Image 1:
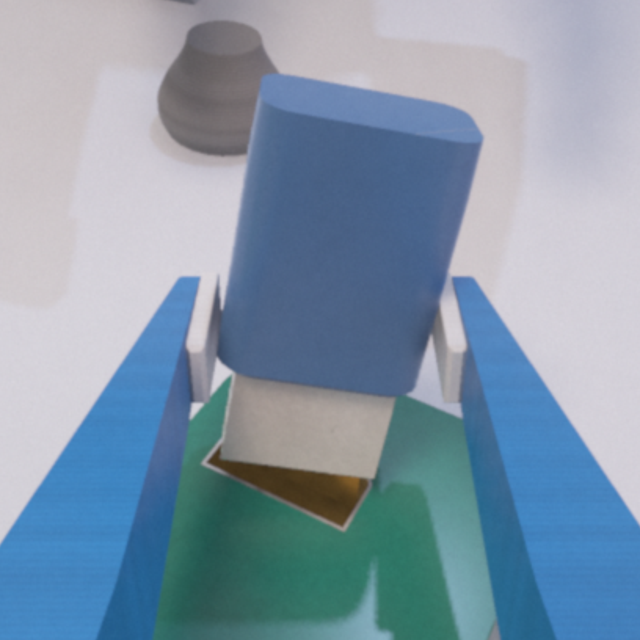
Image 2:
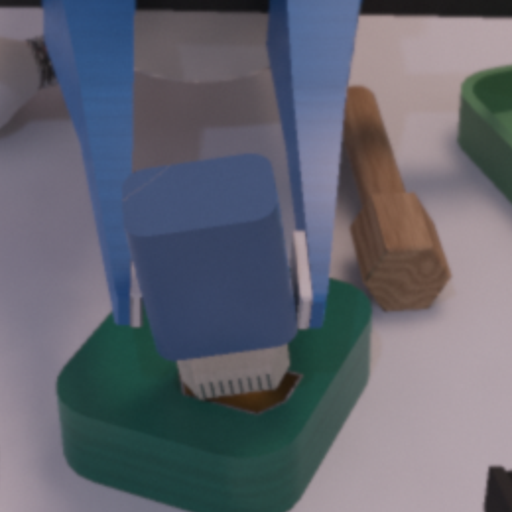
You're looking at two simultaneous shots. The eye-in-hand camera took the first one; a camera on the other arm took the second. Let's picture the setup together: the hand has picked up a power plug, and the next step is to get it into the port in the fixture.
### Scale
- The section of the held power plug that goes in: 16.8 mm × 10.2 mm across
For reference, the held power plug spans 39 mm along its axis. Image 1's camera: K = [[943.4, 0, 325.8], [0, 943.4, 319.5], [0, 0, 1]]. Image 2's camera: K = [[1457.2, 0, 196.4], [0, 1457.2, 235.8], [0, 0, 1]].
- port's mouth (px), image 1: (296, 461)
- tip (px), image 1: (297, 442)
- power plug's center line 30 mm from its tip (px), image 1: (351, 195)
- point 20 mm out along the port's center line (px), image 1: (306, 334)
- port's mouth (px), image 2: (235, 382)
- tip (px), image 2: (235, 367)
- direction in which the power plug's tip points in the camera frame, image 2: [0.15, 0.67, 0.73]
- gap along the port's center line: 3.1 mm
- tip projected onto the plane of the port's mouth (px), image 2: (235, 383)
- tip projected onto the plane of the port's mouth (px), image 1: (295, 459)
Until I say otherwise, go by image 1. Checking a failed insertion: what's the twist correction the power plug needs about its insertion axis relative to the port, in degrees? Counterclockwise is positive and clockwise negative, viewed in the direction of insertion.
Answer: -27.5°
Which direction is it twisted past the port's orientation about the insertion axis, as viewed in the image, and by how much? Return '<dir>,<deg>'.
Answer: counterclockwise,27.5
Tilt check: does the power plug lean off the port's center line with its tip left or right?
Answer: left
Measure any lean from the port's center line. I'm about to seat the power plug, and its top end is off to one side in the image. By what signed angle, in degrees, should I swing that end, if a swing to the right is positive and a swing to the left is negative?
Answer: -6.2°
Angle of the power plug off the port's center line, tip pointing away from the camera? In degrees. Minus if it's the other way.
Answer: -14.4
